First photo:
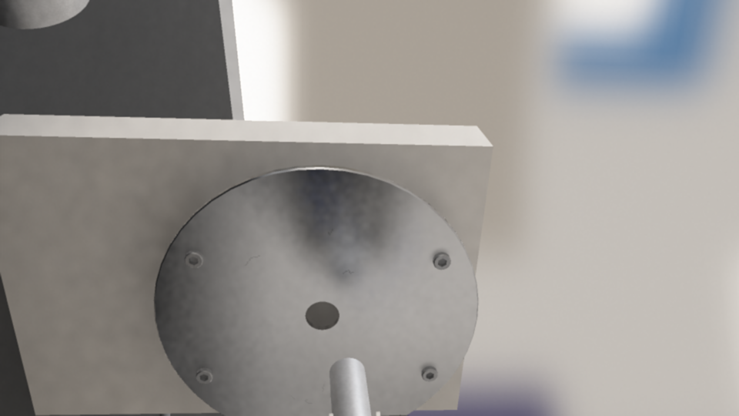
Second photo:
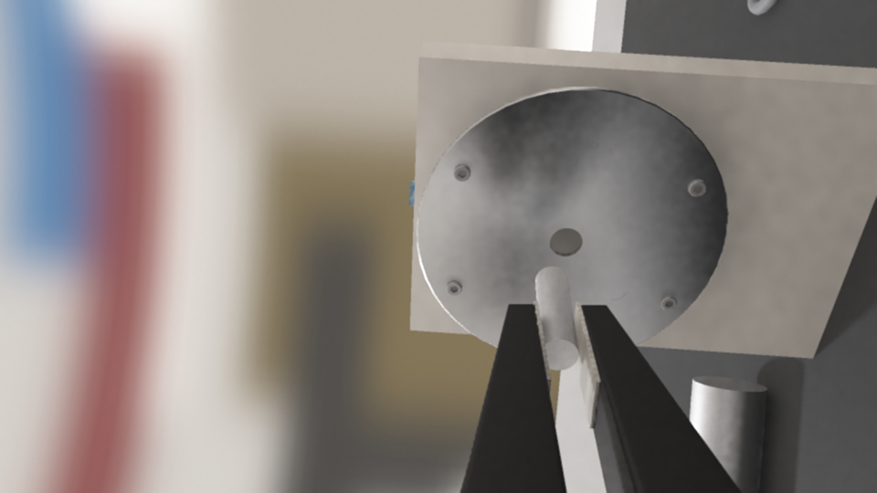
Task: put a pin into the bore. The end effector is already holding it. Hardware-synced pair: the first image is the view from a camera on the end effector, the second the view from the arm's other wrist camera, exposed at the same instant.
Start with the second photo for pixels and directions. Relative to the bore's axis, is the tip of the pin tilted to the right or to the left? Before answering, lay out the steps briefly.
Tip at [552, 280]
30 mm back along its center line: [558, 344]
If it were straight, that would be at [562, 345]
The difference has a component of 4.5 px to the left
At about 4.15 px/mm, that's 4.5 / 4.15 = 1.1 mm
Its rear end leans asin(1.1 / 30) = 2° that way, so its tip points to the right
So: Right

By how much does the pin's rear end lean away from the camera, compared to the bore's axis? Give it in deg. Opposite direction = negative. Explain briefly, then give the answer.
Tip at [552, 280]
30 mm back along its center line: [558, 344]
If it were straight, that would be at [562, 345]
The difference has a component of 1.1 px nearer to the camera
At about 3.31 px/mm, that's 1.1 / 3.31 = 0.3 mm
Its rear end leans asin(0.3 / 30) = 1° that way, so its tip points further from the camera
So: -1

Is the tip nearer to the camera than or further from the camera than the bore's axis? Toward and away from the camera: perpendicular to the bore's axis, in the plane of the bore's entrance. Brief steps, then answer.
The second photo: tip at [552, 280], bore at [566, 242]
The first photo: tip at [347, 372], bore at [322, 315]
Let g be the gap along the axis, d the offset away from the second photo's camera, and s the offset to the right in the second photo
s ≈ -6.2 mm
In the second photo it looks 9.6 mm out along the axis: 0.49 g + 0.87 d + 0.02 s = 9.6
In the first photo it looks 14.4 mm out along the axis: 0.57 g - 0.79 d + 0.24 s = 14.4
Solving: g = 24.4 mm, d = -2.5 mm
So: Nearer

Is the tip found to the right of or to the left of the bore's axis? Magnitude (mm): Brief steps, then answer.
Tip at [552, 280], bore at [566, 242]
Gap along the axis ≈ 24.4 mm
Pushed straight in, it lands at [545, 239]
Its miss has a component of 20.0 px to the left
Scale that way ≈ 3.25 px/mm
Offset = 20.0 / 3.25 = 6.2 mm
So: Left, 6.2 mm

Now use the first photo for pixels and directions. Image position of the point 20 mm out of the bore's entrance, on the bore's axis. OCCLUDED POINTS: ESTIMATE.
[321, 359]

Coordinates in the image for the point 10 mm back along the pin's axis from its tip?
[349, 399]

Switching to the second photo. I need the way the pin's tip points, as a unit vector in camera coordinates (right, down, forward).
[0.09, -0.49, 0.87]

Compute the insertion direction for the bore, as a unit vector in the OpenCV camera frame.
[0.05, -0.49, 0.87]

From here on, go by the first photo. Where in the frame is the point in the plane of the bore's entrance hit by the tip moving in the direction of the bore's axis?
[344, 317]
